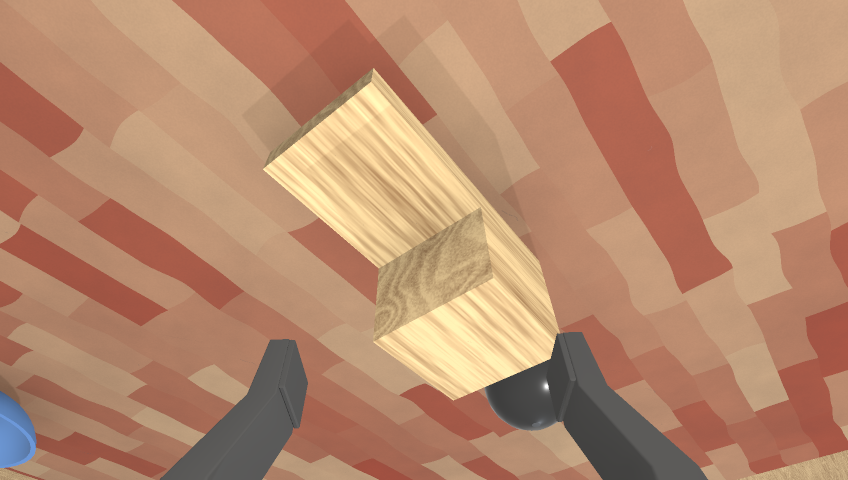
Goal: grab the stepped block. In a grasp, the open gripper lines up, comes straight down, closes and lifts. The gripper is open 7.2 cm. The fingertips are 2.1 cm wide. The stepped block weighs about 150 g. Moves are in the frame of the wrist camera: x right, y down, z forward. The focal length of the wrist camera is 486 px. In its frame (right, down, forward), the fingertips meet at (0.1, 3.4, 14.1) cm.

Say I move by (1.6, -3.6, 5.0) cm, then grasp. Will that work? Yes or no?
No
